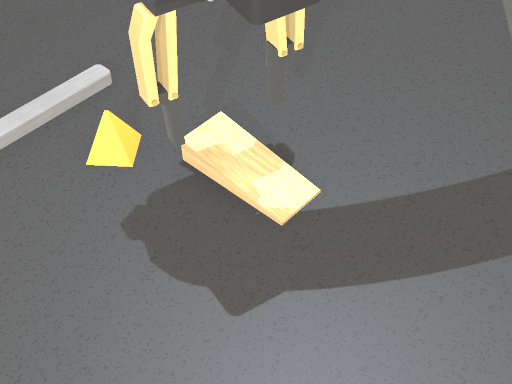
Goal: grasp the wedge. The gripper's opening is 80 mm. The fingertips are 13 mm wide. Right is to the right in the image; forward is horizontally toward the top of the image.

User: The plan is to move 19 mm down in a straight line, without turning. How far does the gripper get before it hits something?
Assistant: All the way
